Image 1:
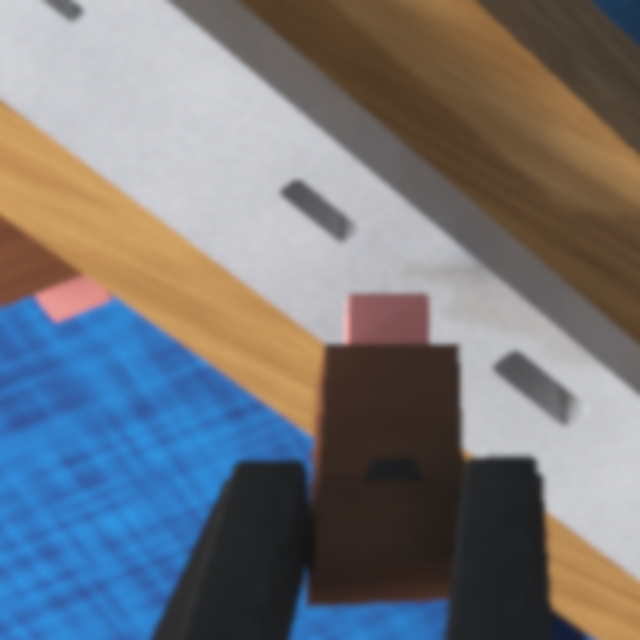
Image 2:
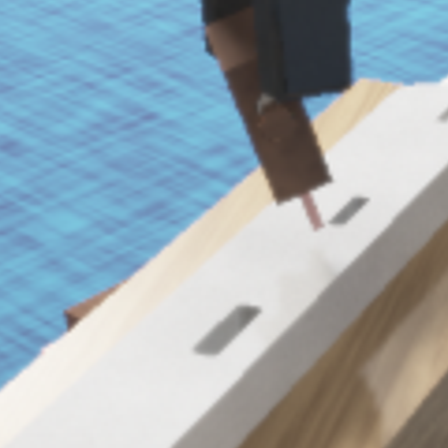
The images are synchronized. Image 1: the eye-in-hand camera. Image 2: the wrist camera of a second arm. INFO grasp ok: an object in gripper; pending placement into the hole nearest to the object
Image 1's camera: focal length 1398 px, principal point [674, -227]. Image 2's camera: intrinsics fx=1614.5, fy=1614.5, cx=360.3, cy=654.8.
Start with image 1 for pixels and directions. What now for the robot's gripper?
Swing the object's tail end 3° left and 16° towards the camera, pivoting on its tip. Turn it 39° clockwise, as seen from its tail end. Shift the object 8.3 mm left and 7.8 mm towards the camera. Then push it straight in.
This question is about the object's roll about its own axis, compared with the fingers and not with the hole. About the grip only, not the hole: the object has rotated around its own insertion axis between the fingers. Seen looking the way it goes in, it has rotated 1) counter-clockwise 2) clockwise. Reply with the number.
2
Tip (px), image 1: [388, 297]
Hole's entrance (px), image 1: [319, 211]
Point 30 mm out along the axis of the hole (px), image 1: [294, 426]
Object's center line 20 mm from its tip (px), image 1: [386, 477]
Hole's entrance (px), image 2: [348, 211]
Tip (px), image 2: [313, 214]
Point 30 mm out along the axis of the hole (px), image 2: [338, 19]
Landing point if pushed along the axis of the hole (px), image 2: [315, 243]
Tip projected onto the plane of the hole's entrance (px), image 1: [389, 267]
